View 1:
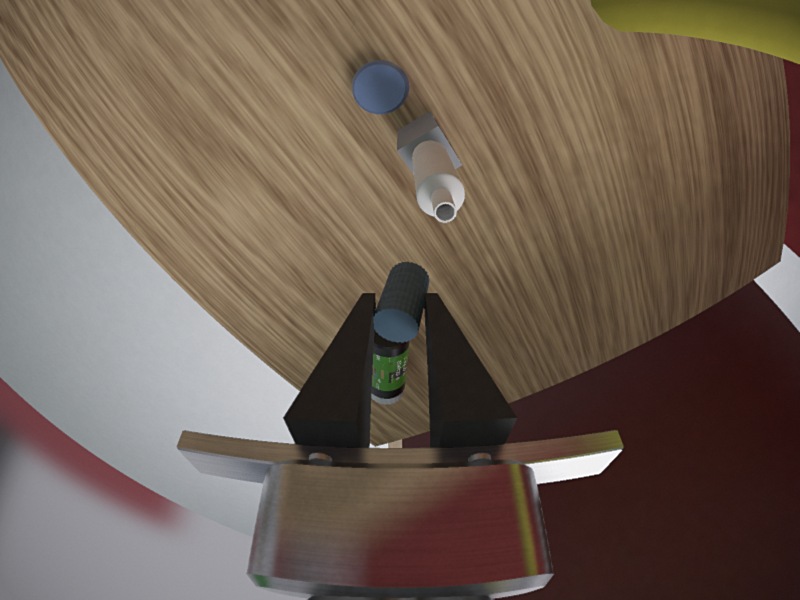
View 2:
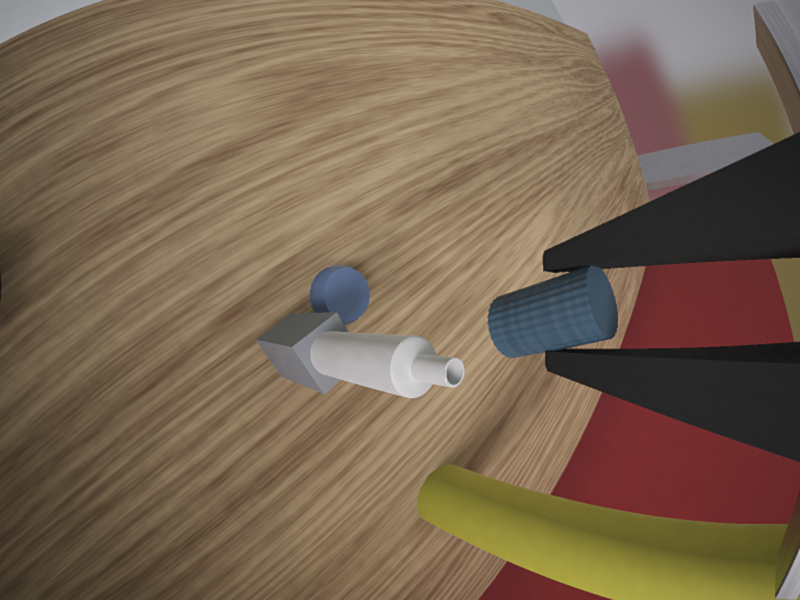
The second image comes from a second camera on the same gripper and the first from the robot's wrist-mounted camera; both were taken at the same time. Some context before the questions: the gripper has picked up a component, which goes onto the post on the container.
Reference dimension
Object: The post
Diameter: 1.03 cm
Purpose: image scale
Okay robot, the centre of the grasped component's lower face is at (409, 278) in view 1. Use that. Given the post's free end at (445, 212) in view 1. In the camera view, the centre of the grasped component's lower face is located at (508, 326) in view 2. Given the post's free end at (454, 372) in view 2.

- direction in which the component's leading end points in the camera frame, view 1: [0.20, -0.65, 0.73]
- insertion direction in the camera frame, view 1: [0.00, -0.62, 0.78]
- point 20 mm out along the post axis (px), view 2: (503, 378)
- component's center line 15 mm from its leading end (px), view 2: (559, 313)
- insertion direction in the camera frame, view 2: [-0.63, 0.05, 0.78]
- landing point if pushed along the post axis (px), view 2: (423, 325)
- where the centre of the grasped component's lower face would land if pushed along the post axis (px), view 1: (407, 239)

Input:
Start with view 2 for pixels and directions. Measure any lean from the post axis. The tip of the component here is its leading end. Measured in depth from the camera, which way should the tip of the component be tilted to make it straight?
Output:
Toward the camera

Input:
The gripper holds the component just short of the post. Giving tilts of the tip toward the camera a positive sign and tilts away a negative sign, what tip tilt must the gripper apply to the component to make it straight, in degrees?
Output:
+5°

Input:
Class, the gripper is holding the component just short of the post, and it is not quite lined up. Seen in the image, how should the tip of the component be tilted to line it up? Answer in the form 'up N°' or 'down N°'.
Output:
up 11°

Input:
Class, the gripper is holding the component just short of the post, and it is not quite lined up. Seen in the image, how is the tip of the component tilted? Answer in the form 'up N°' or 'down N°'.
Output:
down 11°

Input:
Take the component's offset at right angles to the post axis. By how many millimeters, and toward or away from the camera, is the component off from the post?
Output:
16.2 mm toward the camera.

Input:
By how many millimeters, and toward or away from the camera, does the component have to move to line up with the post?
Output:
16.2 mm away from the camera.

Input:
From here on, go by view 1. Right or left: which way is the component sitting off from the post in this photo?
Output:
left

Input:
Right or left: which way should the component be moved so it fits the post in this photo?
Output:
right
